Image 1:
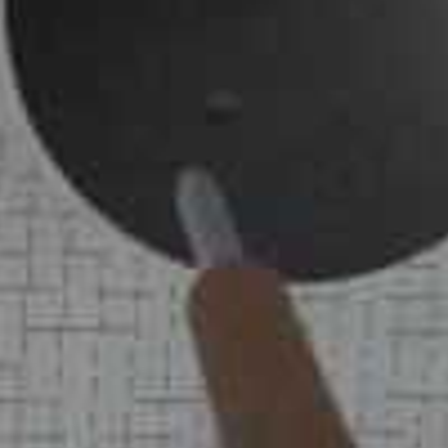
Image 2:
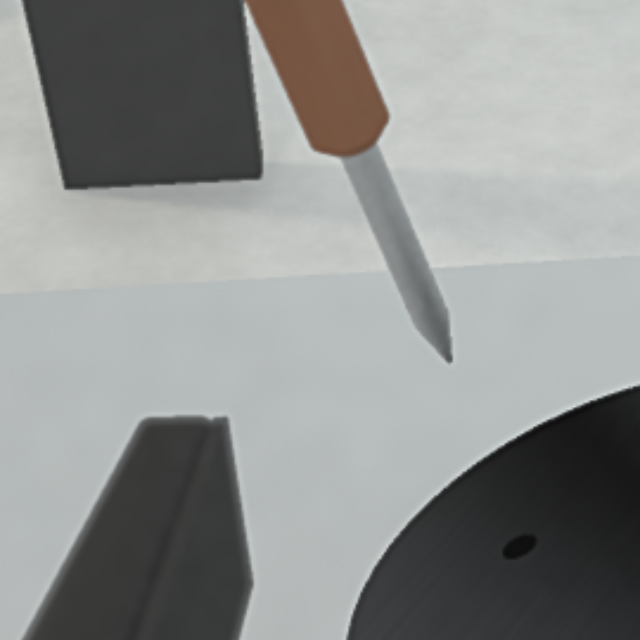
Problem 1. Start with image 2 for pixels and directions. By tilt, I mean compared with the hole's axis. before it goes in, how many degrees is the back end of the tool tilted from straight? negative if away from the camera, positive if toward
+12°
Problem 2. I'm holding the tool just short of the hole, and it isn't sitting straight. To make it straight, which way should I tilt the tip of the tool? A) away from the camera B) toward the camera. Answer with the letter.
B
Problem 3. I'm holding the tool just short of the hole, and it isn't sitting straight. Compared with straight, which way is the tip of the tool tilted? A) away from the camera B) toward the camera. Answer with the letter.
A
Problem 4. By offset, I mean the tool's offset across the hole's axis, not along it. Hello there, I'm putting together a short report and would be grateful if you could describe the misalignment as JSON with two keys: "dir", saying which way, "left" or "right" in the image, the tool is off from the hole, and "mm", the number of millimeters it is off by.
{"dir": "right", "mm": 2.5}
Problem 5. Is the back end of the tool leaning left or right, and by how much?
Right, 2°
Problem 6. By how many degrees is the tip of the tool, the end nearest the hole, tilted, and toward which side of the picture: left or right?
2° to the left
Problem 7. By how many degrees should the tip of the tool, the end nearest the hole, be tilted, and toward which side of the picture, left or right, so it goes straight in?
2° to the right
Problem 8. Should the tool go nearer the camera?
Yes
